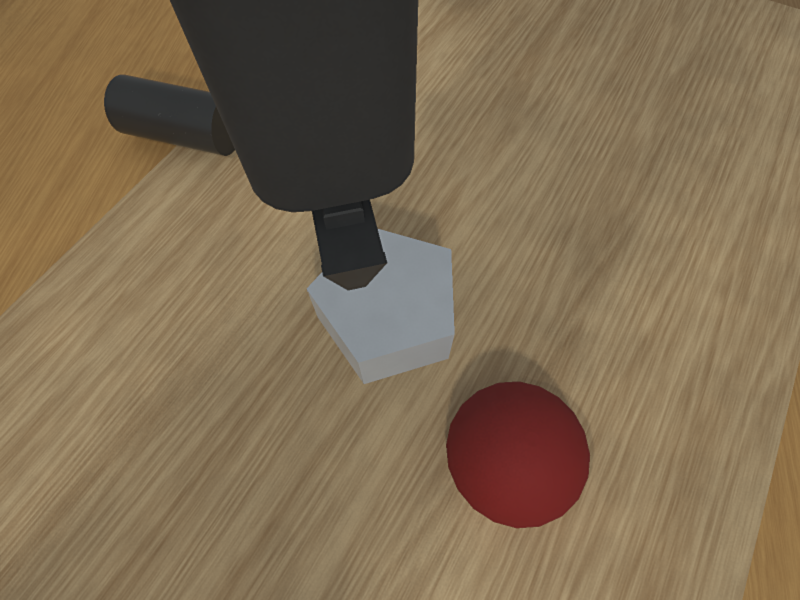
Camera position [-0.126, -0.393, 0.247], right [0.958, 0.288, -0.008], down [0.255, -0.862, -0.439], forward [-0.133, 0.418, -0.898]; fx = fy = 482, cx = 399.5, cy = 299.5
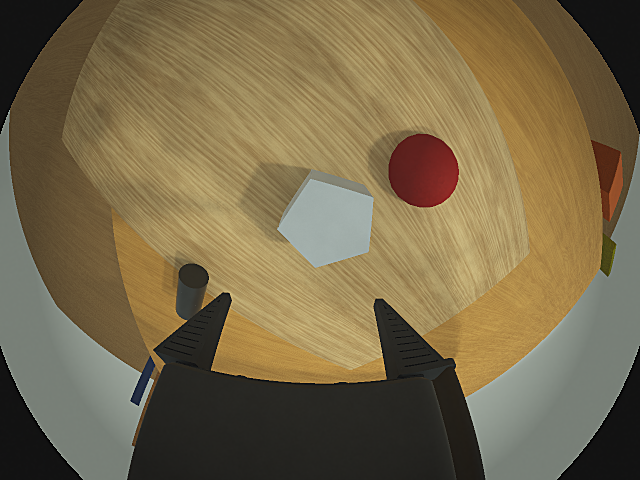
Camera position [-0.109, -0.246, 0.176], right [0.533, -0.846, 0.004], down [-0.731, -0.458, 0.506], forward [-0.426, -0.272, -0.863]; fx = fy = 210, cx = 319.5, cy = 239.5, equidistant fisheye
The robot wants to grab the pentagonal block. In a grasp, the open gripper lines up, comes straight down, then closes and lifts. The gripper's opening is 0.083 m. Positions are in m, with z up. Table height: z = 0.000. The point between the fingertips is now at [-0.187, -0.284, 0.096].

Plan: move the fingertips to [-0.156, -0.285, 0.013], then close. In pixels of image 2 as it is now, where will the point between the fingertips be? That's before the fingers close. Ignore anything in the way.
[328, 203]

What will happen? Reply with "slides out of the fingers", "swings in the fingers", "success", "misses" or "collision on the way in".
success

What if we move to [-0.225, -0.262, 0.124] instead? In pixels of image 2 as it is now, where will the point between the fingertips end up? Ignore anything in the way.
[232, 357]

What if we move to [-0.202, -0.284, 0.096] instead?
[289, 315]
